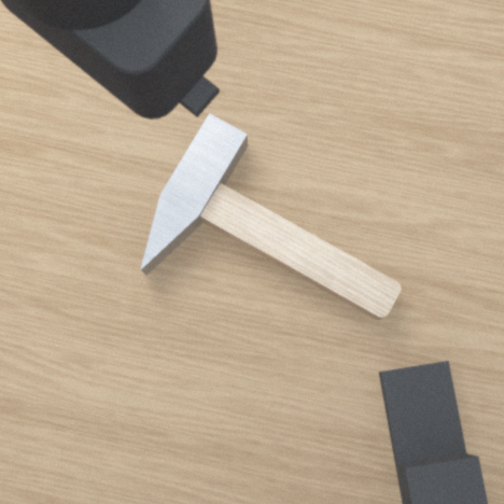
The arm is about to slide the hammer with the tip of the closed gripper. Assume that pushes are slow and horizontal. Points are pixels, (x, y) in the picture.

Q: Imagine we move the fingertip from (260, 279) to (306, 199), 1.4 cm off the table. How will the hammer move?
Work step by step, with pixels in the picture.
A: In the picture, it goes mostly up.
The center of mass is at (203, 191).
The push's line passes right of the center of mass.
Pushing up, right of the center of mass, turns it counterclockwise.
Answer: It slides, and turns counterclockwise by about 35° (seen from above).
